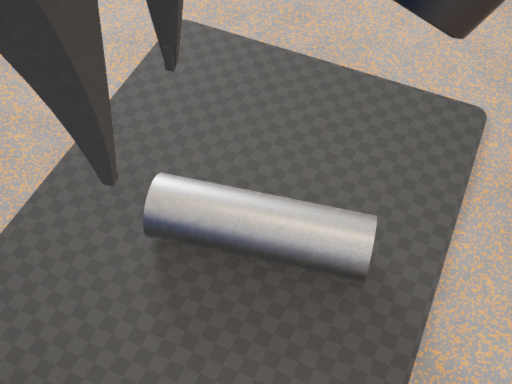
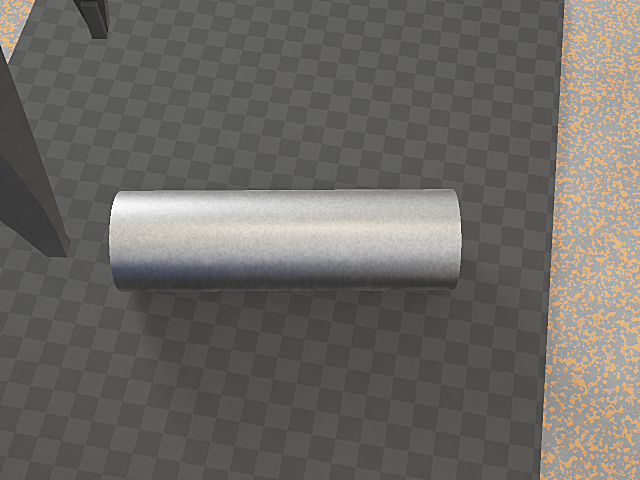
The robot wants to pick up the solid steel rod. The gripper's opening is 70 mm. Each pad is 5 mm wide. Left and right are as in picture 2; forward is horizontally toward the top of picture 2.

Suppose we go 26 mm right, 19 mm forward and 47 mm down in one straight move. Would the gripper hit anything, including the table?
No.
